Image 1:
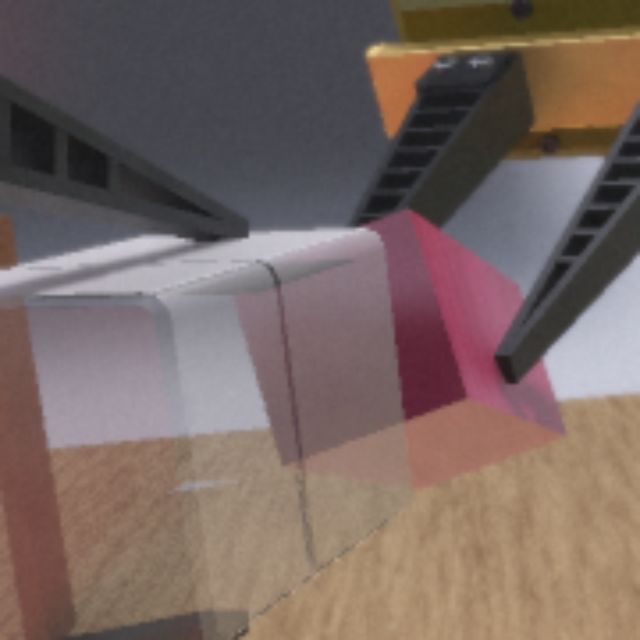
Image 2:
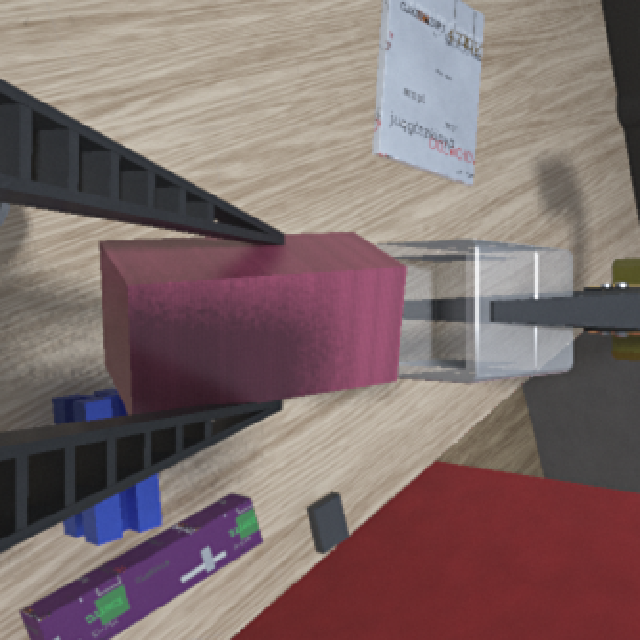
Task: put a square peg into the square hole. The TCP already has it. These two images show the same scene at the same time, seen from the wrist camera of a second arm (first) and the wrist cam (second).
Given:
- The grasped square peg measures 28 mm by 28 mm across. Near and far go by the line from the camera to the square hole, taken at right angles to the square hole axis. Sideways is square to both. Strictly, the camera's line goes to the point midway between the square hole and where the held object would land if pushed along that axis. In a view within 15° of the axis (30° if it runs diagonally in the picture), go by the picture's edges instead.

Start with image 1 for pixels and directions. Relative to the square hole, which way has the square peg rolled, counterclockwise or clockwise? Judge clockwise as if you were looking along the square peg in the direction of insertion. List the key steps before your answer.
Across its leading end, its midline runs from [316, 243] to [374, 432]
Matched to the square hole, that would run from [348, 237] to [342, 438]
So it's rolled about 19° clockwise
=> Clockwise

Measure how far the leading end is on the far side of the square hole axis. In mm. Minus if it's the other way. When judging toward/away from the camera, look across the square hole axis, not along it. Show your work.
Image 1: leading end at [345, 337], square hole at [269, 374]
Image 2: leading end at [374, 304], square hole at [421, 310]
Let g be the gap along the axis, d the offset away from image 1's camera, and s the offset downward in image 1
s ≈ -0.5 mm
In image 1 it looks 11.4 mm out along the axis: 0.53 g - 0.85 d = 11.4
In image 2 it looks 11.1 mm out along the axis: 0.66 g + 0.27 d + 0.71 s = 11.1
Solving: g = 18.2 mm, d = -2.1 mm
=> -2.1

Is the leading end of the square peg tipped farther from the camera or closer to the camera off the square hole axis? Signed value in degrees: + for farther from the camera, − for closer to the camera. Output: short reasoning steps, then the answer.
Leading end at [345, 337]
50 mm back along its center line: [458, 383]
If it were straight, that would be at [479, 279]
The difference has a component of 53.8 px farther from the camera
At about 5.37 px/mm, that's 53.8 / 5.37 = 10.0 mm
Its tail end leans asin(10.0 / 50) = 12° that way, so its leading end points closer to the camera
=> -12

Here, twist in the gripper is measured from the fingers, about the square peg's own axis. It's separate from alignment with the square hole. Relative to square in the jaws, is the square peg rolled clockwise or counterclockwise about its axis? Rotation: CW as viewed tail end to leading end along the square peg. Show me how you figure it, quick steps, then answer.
Across its leading end, its midline runs from [316, 243] to [374, 432]
Square in the fingers, that would run from [351, 237] to [339, 438]
So it's rolled about 21° clockwise
=> Clockwise

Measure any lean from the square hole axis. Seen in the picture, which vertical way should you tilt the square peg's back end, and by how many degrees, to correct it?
Up, 17°

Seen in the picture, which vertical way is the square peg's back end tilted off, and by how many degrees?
Down, 17°
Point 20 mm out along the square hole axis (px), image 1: [341, 343]
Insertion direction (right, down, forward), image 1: [-0.27, 0.25, -0.93]
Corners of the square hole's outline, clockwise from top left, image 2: [380, 257], [465, 253], [465, 368], [381, 363]
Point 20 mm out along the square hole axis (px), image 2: [366, 311]
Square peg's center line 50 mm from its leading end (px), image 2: [150, 325]
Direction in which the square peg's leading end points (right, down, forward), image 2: [0.82, -0.10, 0.57]
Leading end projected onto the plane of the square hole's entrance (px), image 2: [424, 304]
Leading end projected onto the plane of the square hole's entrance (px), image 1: [279, 365]
